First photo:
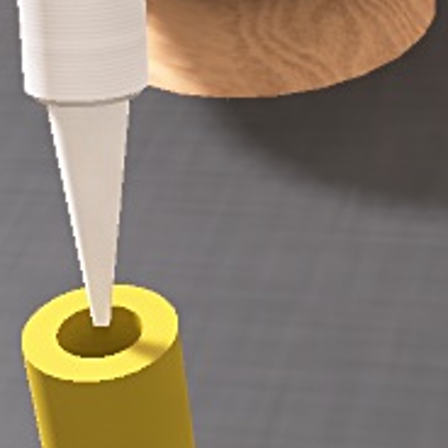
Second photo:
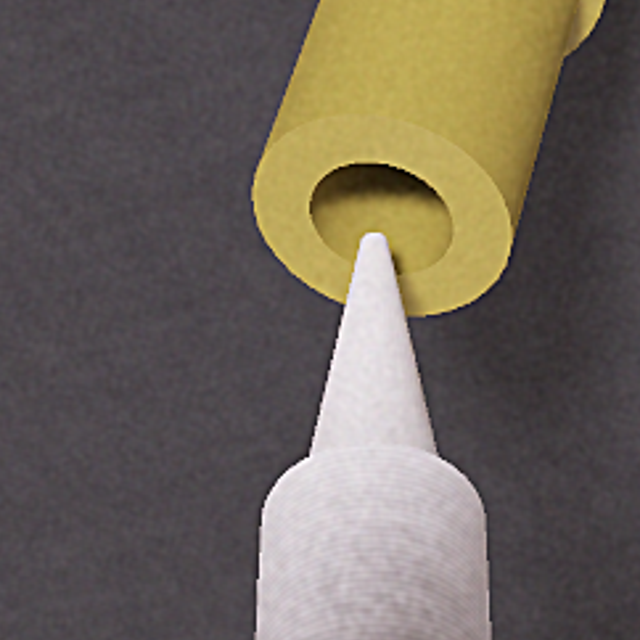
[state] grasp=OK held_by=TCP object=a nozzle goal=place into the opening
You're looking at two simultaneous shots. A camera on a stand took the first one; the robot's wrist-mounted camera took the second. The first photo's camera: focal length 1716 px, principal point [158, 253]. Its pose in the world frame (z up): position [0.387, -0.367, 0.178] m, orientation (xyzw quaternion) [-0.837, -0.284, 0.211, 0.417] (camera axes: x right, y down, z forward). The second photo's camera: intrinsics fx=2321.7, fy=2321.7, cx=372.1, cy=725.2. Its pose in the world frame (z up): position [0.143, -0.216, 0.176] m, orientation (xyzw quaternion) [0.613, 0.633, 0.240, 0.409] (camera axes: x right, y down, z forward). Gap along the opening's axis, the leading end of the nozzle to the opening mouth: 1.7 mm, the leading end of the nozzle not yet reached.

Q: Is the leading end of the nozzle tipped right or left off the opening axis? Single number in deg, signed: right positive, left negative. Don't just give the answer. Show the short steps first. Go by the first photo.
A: Leading end at [101, 323]
30 mm back along its center line: [87, 86]
If it were straight, that would be at [66, 112]
The difference has a component of 25.7 px right
At about 8.71 px/mm, that's 25.7 / 8.71 = 3.0 mm
Its tail end leans asin(3.0 / 30) = 6° that way, so its leading end points left
So: -6

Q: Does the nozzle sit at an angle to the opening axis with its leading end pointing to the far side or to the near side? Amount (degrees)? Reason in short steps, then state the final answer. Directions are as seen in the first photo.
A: If it were straight, the nozzle would be seen about 54° from end-on
It's seen about 67° from end-on
Its tail end leans 67 - 54 = 13° to the far side, so its leading end points to the near side
So: Near side, 13°
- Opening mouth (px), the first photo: [99, 331]
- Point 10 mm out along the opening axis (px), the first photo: [88, 265]
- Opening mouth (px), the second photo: [381, 219]
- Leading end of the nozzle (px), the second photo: [374, 243]
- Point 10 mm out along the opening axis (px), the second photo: [350, 315]
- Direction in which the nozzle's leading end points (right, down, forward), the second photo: [0.00, -0.75, 0.67]
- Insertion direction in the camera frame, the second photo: [0.22, -0.80, 0.55]
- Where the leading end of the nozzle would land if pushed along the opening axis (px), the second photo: [379, 228]
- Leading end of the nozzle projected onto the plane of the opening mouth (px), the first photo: [103, 334]

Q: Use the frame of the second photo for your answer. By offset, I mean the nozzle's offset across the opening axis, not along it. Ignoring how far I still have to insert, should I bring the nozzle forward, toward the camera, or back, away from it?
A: I should bring it forward.

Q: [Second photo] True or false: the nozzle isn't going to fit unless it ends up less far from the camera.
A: True
